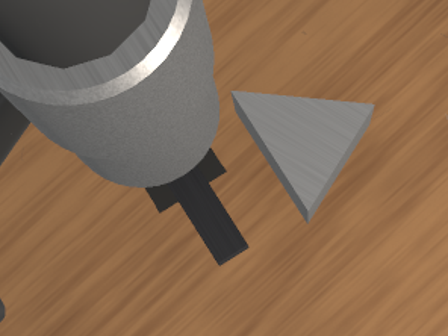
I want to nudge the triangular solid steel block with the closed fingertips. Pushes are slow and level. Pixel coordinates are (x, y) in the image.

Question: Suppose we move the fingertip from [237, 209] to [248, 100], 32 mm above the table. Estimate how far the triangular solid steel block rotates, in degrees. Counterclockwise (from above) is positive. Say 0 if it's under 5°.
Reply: -21
